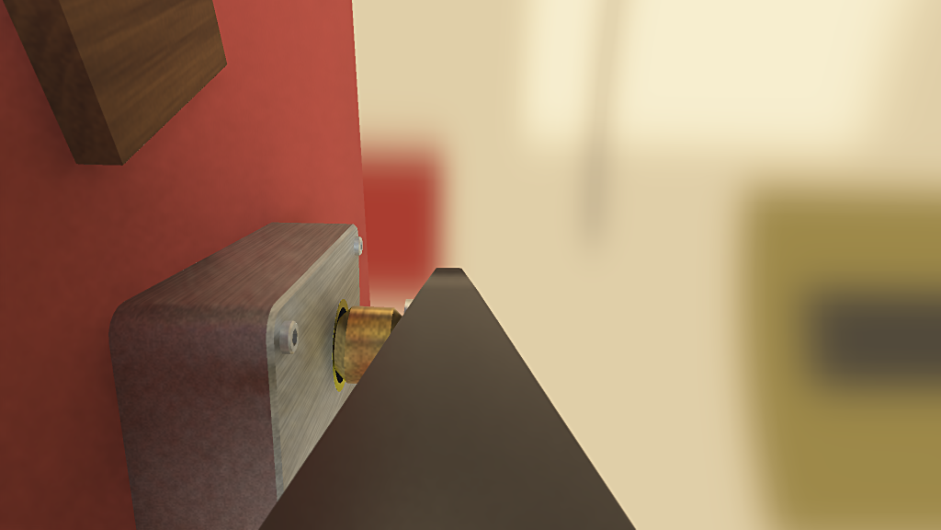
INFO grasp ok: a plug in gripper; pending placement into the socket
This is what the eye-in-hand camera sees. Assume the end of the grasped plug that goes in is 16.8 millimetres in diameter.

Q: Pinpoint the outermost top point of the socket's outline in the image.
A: (343, 307)
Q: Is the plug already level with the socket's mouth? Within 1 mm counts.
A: yes
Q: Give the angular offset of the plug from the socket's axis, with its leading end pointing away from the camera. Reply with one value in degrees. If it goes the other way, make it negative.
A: -1
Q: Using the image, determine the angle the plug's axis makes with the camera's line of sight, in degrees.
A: 81
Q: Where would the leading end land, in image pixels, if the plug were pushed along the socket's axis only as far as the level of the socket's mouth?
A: (337, 343)
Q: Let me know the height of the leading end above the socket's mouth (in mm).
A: 0
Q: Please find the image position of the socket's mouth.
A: (341, 344)
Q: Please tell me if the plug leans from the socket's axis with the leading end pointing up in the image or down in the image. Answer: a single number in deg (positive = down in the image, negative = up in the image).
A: -2
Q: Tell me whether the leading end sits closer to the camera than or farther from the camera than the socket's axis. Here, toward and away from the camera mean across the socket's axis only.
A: closer
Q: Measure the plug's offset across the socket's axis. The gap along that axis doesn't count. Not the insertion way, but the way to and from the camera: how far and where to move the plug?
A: 5 mm farther from the camera
